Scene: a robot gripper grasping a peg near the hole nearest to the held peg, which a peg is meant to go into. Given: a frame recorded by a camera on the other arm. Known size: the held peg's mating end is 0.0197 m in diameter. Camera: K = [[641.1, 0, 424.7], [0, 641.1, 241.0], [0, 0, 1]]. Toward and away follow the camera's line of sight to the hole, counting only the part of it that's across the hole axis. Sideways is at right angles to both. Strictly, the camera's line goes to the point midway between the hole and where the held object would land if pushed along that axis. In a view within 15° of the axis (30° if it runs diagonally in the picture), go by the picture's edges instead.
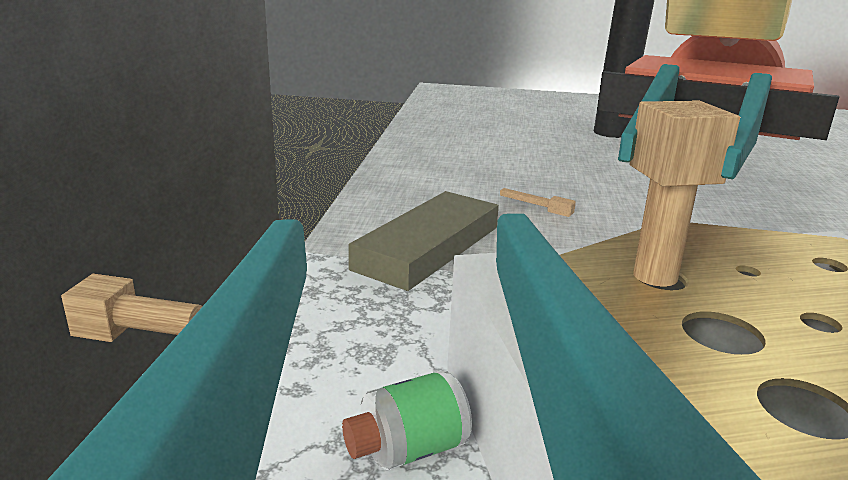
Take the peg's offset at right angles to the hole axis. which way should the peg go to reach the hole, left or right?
right

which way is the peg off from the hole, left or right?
left
